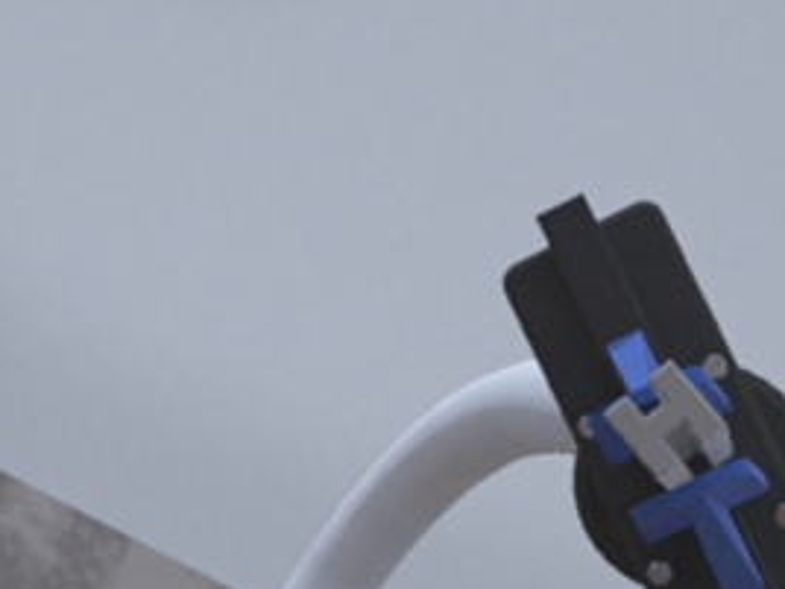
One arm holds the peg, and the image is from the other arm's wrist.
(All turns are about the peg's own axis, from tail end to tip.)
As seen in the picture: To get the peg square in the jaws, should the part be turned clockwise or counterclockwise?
clockwise
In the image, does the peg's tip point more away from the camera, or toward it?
toward
